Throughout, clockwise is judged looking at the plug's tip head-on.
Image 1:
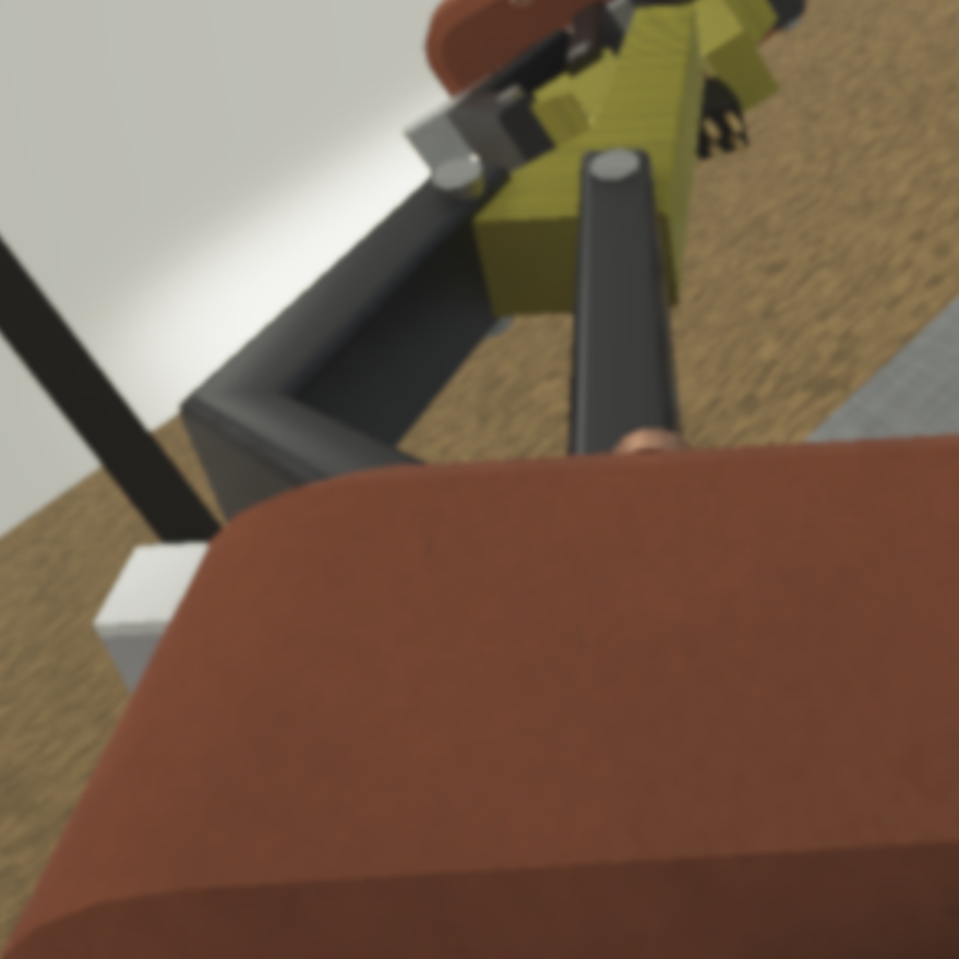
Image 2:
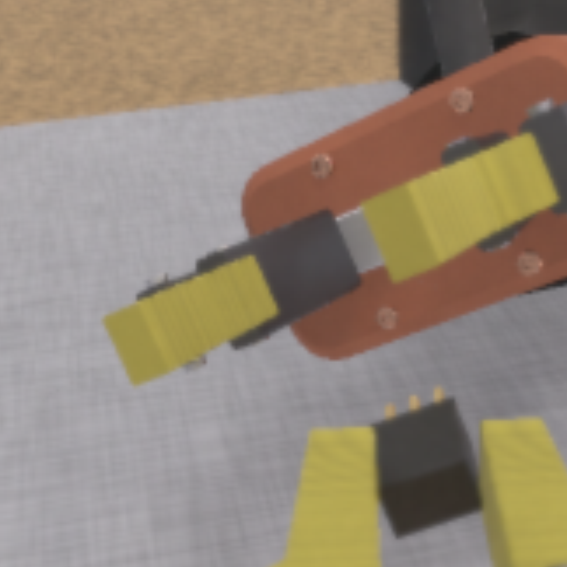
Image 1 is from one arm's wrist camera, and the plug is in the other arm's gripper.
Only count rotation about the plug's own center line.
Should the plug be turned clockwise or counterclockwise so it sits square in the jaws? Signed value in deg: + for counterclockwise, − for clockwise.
18.4
